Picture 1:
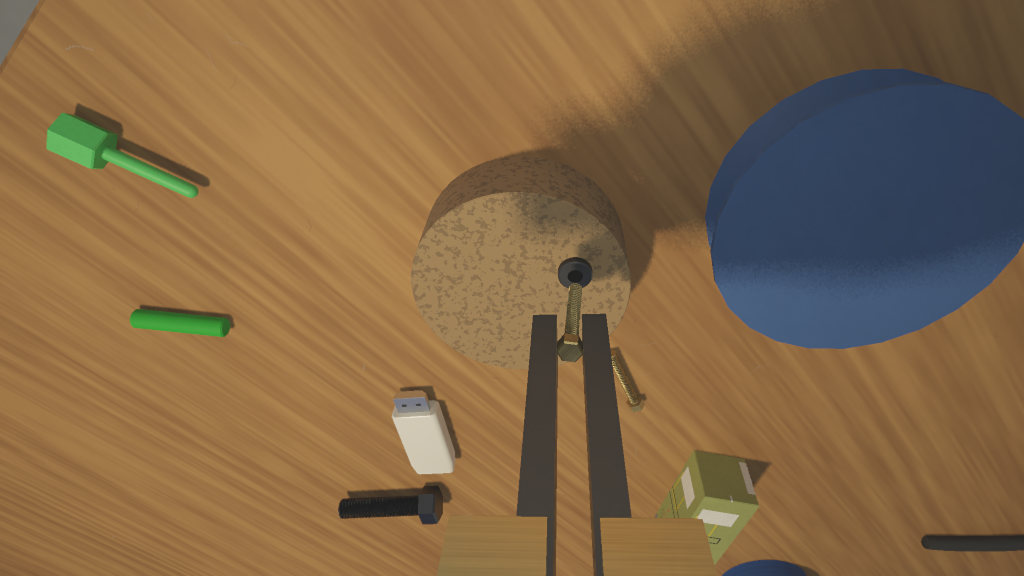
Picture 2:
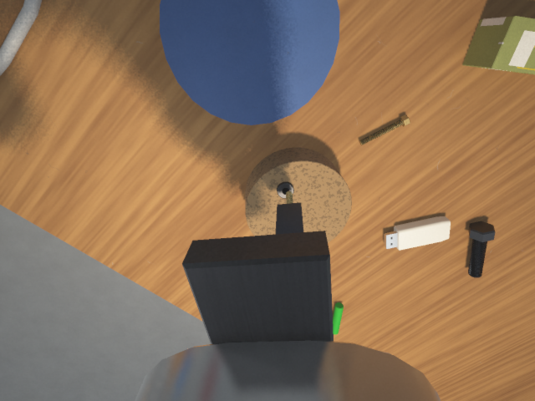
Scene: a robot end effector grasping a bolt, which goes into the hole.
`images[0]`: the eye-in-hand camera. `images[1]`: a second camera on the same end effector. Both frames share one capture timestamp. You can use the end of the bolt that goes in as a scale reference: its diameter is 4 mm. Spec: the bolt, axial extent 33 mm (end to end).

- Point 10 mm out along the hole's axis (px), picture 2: (287, 198)
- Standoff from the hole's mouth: 3.8 mm
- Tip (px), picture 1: (575, 288)
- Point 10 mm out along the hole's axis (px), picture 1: (576, 296)
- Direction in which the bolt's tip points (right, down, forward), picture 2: [0.04, -0.54, 0.84]
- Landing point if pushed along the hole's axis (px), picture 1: (575, 280)
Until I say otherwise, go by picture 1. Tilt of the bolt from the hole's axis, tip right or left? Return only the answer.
Right
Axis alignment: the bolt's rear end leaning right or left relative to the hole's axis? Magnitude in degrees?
Left, 4 degrees
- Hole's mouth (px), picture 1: (575, 276)
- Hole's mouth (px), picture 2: (285, 191)
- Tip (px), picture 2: (289, 193)
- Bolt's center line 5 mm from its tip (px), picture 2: (289, 198)
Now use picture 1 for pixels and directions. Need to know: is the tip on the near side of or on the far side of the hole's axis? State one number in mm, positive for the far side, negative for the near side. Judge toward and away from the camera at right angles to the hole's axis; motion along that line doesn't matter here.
1.7
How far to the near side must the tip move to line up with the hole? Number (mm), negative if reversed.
1.7
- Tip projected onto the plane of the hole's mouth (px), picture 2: (288, 190)
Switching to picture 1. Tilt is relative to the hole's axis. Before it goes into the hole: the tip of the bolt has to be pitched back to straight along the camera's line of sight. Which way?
Toward the lens
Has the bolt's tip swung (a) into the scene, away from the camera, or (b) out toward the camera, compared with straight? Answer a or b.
a
